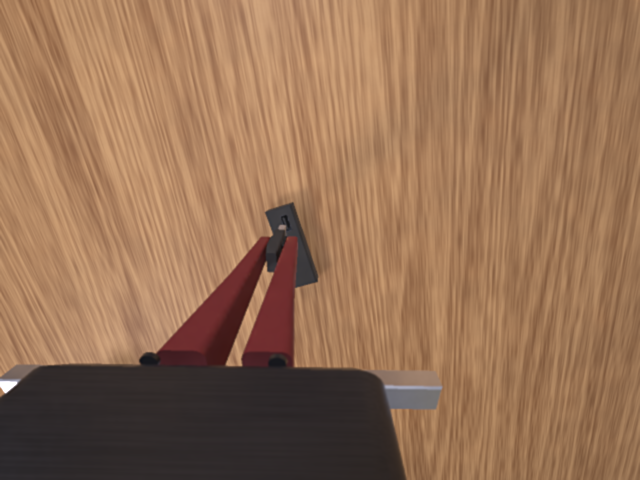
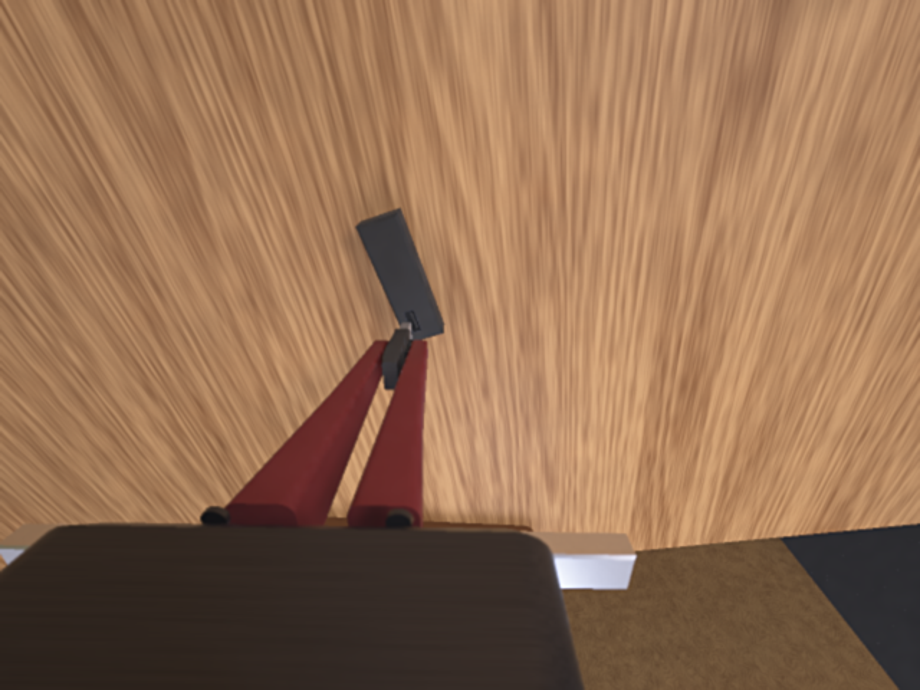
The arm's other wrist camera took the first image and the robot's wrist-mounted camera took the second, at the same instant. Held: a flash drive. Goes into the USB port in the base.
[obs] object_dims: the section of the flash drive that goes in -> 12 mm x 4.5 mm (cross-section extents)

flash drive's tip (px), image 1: [283, 232]
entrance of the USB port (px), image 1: [286, 223]
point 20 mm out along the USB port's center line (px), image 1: [281, 229]
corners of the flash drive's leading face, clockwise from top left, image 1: [279, 225], [285, 225], [286, 240], [280, 240]
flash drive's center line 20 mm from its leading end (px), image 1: [278, 244]
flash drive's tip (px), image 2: [406, 333]
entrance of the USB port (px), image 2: [412, 321]
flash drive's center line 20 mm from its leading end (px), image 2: [400, 350]
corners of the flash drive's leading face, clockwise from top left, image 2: [401, 322], [410, 322], [412, 344], [403, 344]
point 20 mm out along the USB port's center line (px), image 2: [409, 339]
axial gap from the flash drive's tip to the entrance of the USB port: 0.0192 m
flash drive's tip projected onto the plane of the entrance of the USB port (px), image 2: [410, 316]
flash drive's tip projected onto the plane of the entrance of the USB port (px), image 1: [287, 226]

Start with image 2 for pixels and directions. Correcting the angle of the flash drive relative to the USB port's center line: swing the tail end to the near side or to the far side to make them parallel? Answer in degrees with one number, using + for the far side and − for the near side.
6

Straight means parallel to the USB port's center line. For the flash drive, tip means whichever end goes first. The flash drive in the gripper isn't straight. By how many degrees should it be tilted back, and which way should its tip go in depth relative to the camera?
6°, tip toward the camera

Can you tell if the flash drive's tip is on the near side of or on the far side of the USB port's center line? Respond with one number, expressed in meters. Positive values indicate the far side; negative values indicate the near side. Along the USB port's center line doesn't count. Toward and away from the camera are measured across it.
-0.0025

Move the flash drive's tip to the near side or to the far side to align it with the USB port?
far side

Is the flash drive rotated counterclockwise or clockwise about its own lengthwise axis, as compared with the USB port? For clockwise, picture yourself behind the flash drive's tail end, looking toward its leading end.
clockwise

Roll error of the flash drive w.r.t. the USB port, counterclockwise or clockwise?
clockwise

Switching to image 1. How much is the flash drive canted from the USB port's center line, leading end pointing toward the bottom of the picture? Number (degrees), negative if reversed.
-7
